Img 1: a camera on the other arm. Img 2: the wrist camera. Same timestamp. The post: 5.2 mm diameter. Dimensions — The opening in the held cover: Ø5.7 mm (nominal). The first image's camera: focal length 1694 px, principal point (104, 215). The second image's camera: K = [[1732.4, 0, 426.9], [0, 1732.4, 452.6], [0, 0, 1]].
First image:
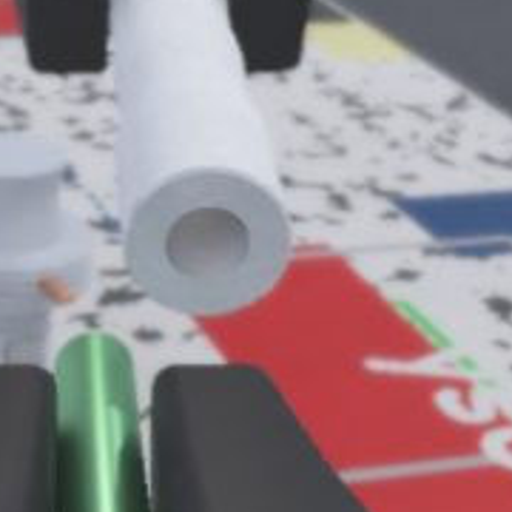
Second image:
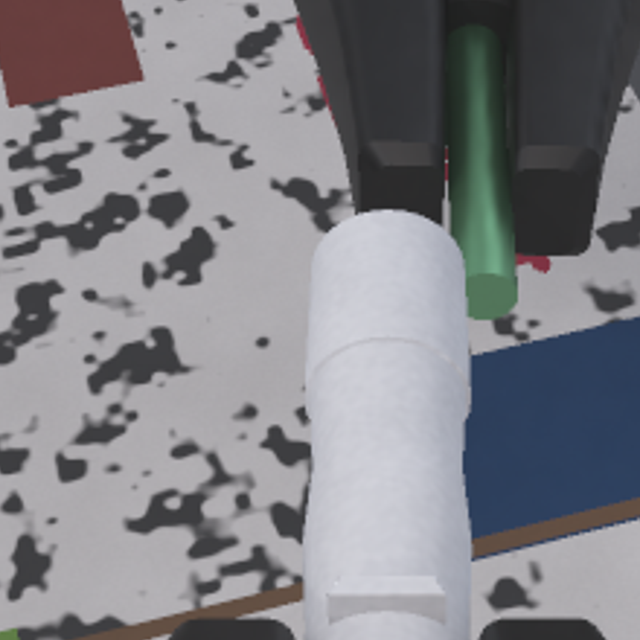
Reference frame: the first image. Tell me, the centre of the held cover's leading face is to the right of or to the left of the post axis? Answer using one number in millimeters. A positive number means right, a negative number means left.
+8.5

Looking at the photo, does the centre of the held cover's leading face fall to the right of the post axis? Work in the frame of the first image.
Yes

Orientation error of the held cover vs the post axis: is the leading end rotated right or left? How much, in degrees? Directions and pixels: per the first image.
Left, 1 deg

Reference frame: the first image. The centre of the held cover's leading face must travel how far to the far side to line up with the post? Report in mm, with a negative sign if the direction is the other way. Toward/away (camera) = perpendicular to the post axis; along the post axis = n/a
+5.8

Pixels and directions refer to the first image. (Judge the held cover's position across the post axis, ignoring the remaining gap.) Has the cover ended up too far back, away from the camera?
No

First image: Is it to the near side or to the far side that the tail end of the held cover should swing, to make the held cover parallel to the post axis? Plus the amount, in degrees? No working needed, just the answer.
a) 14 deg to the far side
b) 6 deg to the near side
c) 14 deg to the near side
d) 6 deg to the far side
d

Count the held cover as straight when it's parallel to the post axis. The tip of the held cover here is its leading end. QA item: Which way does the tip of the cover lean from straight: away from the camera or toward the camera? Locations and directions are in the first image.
The tip leans 6° away from the camera.
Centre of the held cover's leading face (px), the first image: (207, 244)
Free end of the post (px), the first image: (94, 367)
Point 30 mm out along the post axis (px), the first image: (83, 197)
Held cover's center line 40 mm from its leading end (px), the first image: (168, 18)
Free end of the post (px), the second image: (485, 297)
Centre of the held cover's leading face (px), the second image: (388, 270)
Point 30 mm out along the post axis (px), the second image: (501, 611)
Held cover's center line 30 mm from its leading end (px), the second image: (387, 571)
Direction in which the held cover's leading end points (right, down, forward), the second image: [-0.01, -0.69, 0.72]
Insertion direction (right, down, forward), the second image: [-0.01, -0.77, 0.64]
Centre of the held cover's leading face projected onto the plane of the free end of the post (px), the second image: (388, 232)
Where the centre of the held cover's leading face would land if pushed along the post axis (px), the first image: (213, 270)
